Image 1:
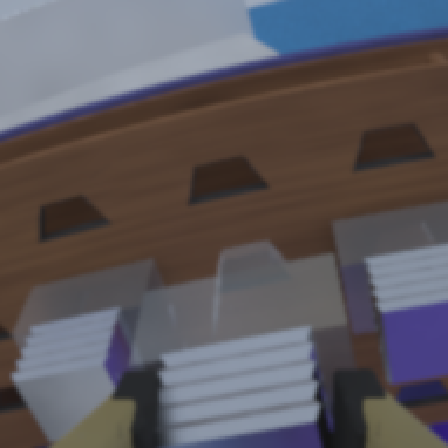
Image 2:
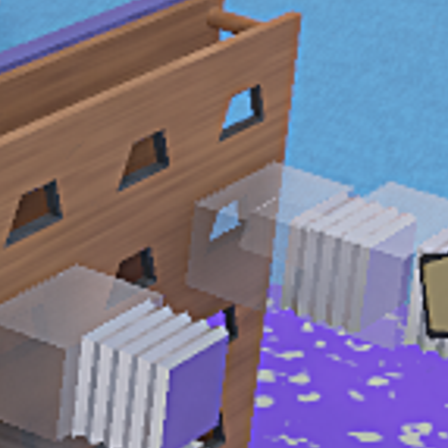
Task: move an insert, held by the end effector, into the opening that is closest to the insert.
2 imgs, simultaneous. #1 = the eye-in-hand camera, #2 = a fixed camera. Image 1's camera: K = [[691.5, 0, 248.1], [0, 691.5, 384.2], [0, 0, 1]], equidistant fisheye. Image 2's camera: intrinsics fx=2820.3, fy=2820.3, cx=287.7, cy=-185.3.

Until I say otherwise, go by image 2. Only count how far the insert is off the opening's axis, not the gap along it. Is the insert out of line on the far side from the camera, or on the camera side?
On the far side from the camera, 7.9 mm.
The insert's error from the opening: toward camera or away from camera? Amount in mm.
Away from camera, 7.9 mm.
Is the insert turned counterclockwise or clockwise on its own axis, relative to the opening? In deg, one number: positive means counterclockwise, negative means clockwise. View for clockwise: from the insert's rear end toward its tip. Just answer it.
0.0
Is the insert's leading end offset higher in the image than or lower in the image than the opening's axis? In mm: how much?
Lower, 5.4 mm
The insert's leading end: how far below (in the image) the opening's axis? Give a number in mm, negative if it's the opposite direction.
+5.4
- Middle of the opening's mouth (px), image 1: (223, 179)
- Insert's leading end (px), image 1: (249, 258)
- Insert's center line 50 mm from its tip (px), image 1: (250, 411)
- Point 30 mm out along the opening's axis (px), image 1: (218, 235)
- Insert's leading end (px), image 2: (259, 220)
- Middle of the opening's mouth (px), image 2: (146, 157)
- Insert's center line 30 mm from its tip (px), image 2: (376, 258)
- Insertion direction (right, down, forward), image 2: [-0.86, -0.22, 0.46]
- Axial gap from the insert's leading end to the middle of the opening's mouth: 28.4 mm
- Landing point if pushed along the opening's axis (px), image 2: (154, 185)
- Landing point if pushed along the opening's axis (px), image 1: (249, 202)
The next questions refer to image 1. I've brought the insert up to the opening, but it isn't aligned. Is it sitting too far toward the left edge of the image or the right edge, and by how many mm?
The right edge, 7.1 mm
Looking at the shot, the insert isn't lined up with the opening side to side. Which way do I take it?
Left
